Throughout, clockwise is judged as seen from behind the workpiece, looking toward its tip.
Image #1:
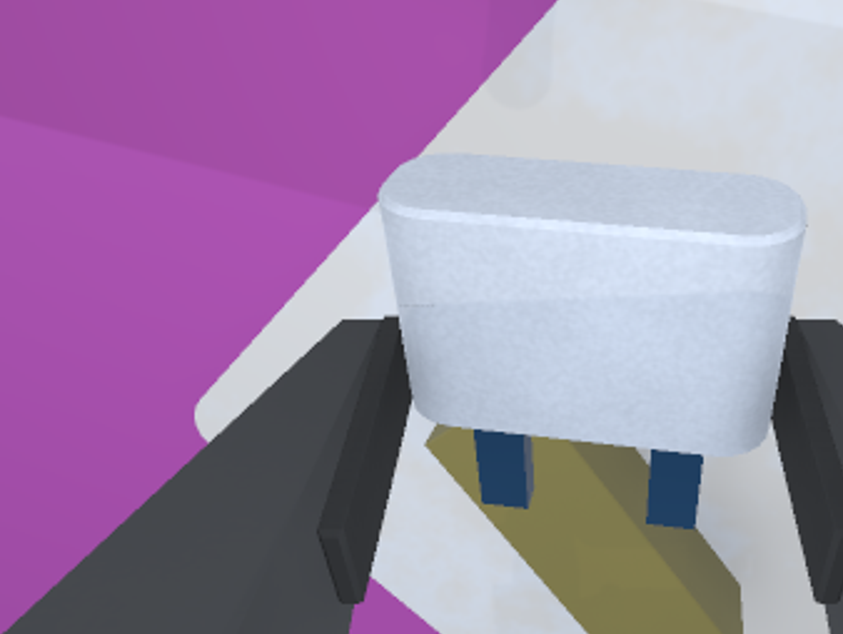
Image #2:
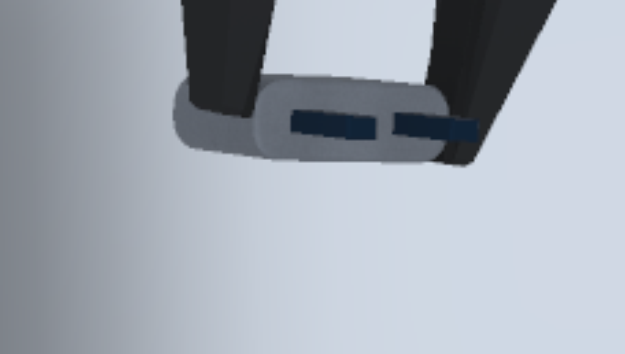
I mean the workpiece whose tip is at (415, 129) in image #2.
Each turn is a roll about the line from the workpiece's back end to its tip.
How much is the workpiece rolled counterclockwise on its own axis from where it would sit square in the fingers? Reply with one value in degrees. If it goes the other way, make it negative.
-9

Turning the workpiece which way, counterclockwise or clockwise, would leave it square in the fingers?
Counterclockwise
